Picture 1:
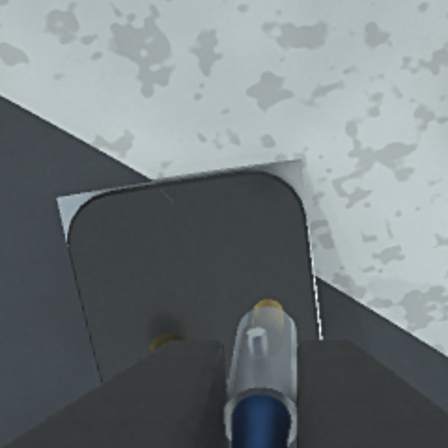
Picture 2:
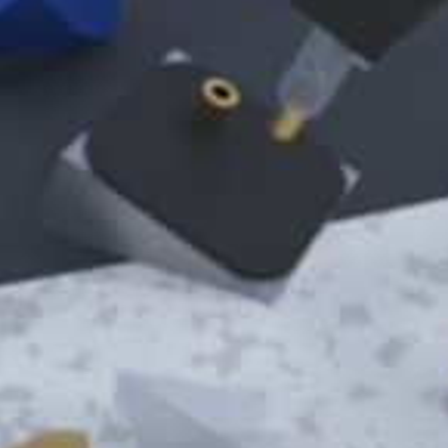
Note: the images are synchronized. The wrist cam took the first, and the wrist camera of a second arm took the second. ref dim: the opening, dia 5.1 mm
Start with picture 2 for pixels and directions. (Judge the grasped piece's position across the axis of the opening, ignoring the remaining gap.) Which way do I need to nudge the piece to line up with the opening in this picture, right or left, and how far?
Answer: Left, 14 mm
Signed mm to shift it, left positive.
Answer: 14 mm
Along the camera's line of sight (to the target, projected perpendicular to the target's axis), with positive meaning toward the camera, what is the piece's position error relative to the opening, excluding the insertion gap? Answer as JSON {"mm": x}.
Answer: {"mm": 26}
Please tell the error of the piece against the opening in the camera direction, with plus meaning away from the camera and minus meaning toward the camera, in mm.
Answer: -26 mm
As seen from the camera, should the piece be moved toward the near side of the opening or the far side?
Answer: far
